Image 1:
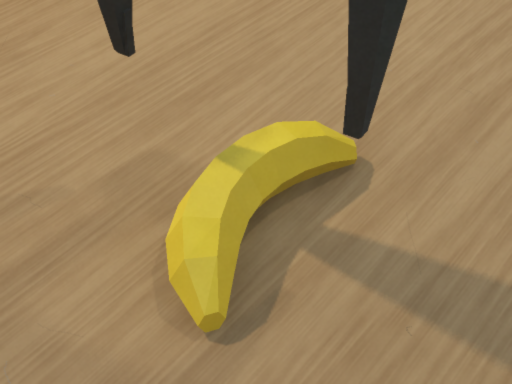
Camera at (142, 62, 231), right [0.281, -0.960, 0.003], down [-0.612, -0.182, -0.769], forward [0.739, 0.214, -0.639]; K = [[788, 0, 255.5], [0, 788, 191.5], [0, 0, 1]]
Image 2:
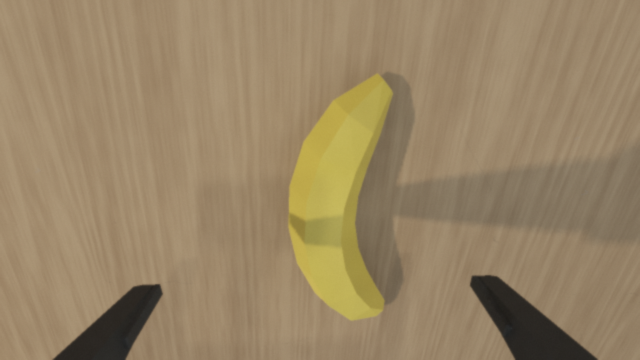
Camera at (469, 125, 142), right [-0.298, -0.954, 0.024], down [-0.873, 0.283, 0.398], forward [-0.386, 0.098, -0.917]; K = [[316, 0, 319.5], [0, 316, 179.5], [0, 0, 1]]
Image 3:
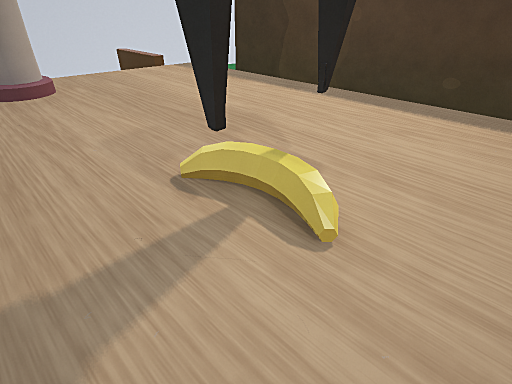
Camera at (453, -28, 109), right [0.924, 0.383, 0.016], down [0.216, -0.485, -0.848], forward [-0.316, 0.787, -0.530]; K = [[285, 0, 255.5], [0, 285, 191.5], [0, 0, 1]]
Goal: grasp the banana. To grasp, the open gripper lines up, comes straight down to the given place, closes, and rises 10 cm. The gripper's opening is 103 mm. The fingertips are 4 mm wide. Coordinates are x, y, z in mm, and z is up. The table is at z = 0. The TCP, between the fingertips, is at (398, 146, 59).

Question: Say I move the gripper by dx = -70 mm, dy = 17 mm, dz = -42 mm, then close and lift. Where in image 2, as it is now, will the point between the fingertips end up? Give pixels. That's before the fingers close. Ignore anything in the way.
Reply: (325, 334)

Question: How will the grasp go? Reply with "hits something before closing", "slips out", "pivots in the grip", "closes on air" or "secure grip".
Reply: closes on air
